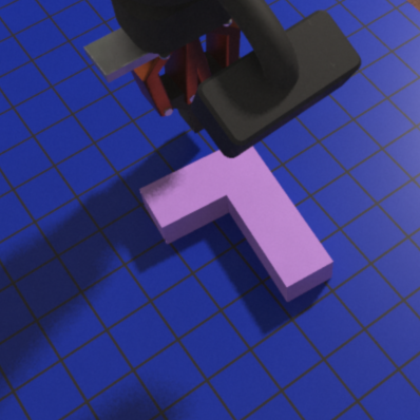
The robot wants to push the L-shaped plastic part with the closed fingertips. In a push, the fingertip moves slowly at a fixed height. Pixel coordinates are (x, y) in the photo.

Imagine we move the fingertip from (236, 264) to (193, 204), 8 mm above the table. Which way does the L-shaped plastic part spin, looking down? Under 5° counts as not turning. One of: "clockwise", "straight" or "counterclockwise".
clockwise
